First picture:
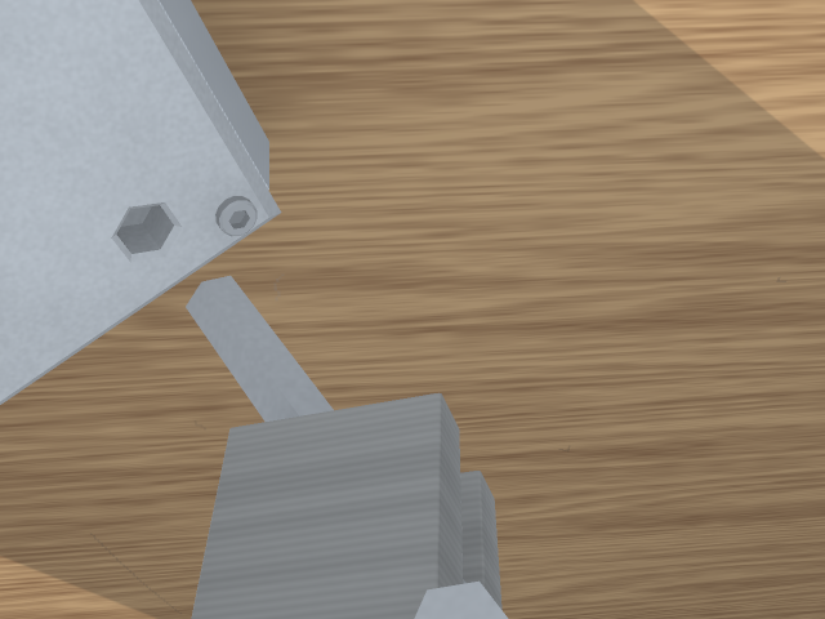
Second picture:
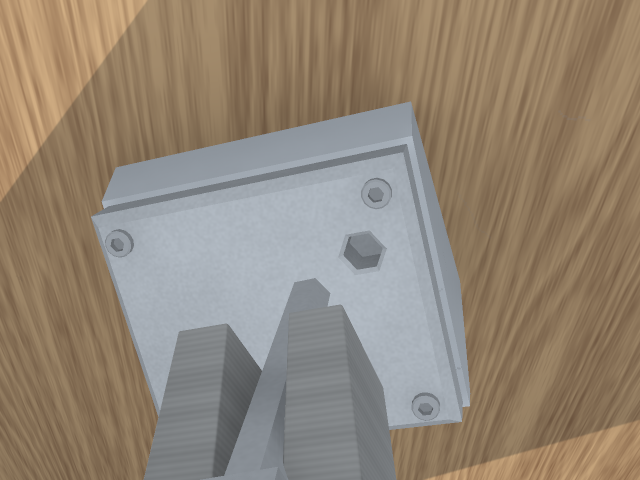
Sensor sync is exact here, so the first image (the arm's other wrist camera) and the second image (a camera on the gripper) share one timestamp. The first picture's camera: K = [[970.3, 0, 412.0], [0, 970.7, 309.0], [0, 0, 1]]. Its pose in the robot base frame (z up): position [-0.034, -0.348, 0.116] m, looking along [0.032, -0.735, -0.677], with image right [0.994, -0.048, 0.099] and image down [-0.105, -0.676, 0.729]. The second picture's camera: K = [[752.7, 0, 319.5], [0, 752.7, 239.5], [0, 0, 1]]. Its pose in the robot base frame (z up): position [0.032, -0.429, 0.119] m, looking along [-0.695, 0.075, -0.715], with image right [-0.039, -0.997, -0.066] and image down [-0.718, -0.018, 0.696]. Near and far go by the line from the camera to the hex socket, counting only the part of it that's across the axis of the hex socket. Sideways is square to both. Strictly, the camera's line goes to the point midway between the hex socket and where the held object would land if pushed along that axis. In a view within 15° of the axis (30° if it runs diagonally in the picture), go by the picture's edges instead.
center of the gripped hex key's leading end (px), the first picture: (213, 297)
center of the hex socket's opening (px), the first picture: (147, 232)
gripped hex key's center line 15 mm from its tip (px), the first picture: (281, 391)
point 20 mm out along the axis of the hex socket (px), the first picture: (208, 320)
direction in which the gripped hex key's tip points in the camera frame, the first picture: [-0.55, -0.59, 0.60]
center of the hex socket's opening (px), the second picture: (362, 253)
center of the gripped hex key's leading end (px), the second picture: (309, 296)
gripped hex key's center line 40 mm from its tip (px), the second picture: (266, 445)
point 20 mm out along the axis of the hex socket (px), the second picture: (343, 296)
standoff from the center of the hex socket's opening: 22 mm
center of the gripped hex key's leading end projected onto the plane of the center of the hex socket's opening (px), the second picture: (336, 247)
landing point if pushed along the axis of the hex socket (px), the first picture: (141, 199)

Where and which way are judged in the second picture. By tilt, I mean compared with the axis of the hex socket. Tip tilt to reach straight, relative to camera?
4° toward the camera.

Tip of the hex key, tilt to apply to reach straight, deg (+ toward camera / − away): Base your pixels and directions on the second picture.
4°

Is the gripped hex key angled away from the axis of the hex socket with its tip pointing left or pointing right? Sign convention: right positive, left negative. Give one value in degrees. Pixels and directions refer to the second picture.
-5

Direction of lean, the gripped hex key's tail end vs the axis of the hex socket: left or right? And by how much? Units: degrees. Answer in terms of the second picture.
right, 5 degrees

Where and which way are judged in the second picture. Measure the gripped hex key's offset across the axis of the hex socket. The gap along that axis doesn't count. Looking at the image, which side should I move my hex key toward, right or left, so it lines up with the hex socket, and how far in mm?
Right, 4 mm

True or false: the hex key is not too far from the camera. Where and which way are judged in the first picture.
True
